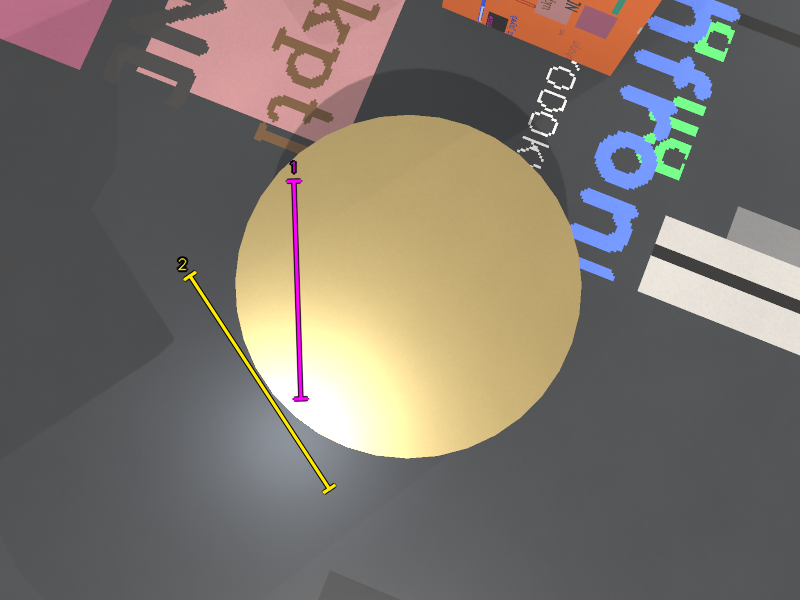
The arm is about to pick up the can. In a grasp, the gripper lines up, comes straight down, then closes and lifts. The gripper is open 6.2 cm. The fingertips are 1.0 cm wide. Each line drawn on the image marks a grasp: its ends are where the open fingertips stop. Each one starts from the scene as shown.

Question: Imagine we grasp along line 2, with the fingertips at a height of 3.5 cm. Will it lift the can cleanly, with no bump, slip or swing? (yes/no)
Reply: no

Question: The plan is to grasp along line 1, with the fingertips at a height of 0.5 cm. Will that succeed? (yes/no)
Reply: no
